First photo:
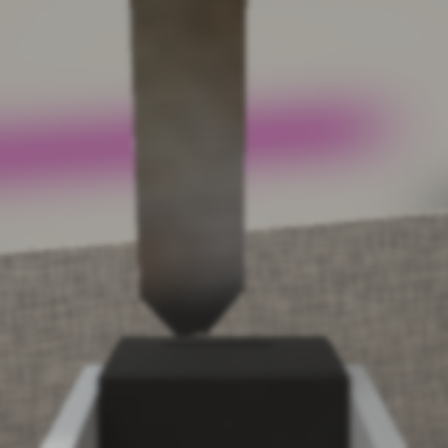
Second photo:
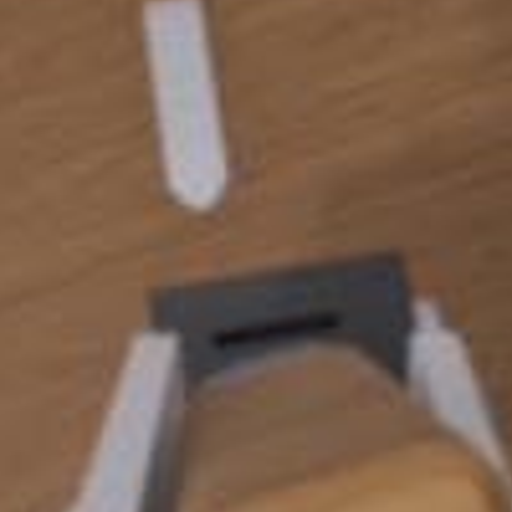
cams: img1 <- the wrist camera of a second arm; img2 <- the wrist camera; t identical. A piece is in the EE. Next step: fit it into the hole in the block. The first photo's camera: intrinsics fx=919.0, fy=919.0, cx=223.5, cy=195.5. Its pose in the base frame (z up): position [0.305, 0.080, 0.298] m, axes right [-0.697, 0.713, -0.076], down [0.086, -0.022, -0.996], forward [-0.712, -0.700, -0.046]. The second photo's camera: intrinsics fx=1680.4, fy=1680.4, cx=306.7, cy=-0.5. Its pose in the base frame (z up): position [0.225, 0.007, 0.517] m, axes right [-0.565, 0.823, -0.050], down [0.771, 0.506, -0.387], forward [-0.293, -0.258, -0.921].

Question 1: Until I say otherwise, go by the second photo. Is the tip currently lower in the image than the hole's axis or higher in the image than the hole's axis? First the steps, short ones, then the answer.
Tip at (254, 361), hole at (276, 330)
Gap along the axis ≈ 2.7 mm
Pushed straight in, it lands at (254, 365)
Its miss has a component of 35.4 px down in the image
Scale that way ≈ 6.63 px/mm
Offset = 35.4 / 6.63 = 5.3 mm
Answer: lower
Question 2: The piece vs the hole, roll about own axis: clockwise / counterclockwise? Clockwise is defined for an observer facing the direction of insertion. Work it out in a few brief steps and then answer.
Across its tip, its midline runs from (236, 367) to (272, 355)
Matched to the hole, that would run from (236, 364) to (272, 358)
So it's rolled about 10° counterclockwise
Answer: counterclockwise
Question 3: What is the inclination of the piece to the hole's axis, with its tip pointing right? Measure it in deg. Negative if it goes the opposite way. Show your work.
Tip at (254, 361)
50 mm back along its center line: (272, 400)
If it were straight, that would be at (252, 277)
The difference has a component of 21.4 px right
At about 8.32 px/mm, that's 21.4 / 8.32 = 2.6 mm
Its rear end leans asin(2.6 / 50) = 3° that way, so its tip points left
Answer: -3
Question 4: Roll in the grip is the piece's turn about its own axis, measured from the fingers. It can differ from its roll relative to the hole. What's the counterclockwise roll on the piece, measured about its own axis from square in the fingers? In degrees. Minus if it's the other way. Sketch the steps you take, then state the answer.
Across its tip, its midline runs from (236, 367) to (272, 355)
Square in the fingers, that would run from (235, 362) to (273, 361)
So it's rolled about 18° counterclockwise
Answer: 18
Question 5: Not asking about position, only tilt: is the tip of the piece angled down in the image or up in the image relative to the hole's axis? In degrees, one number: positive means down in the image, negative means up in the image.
-17
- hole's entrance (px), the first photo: (216, 344)
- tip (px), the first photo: (192, 334)
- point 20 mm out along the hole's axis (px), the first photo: (216, 233)
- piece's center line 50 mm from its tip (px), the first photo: (188, 47)
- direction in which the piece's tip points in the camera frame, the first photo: [0.00, 0.94, 0.33]
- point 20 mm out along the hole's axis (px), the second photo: (278, 298)
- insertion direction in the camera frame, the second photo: [-0.02, 0.40, 0.92]
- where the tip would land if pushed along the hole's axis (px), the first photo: (192, 350)
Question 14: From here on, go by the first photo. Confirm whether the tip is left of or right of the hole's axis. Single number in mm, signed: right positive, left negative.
-4.3
